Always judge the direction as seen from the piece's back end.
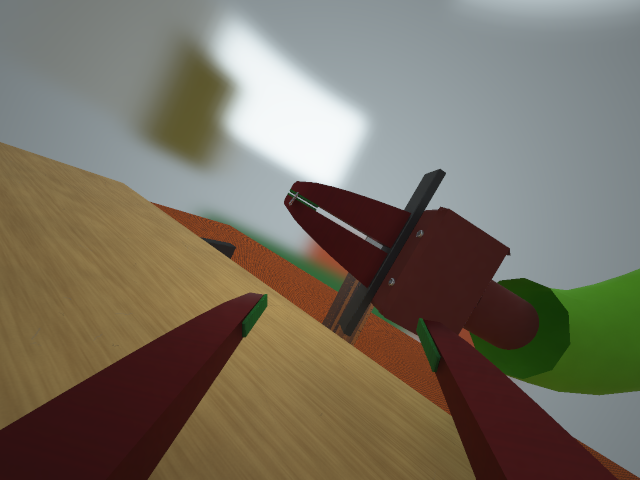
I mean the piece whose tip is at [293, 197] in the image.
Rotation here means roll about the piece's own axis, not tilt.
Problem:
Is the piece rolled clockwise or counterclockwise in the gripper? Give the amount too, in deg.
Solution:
7 deg counterclockwise
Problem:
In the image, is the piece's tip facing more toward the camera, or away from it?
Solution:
toward
